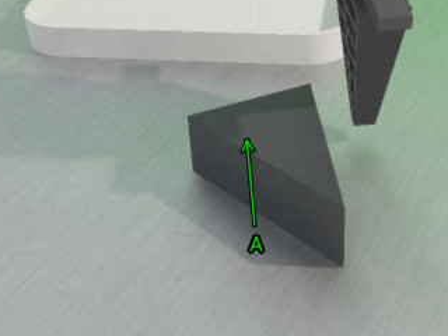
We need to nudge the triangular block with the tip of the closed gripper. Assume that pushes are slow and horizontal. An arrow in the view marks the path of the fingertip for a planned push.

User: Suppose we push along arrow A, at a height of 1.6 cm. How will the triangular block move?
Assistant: It slides, and turns clockwise by about 20° (seen from above).
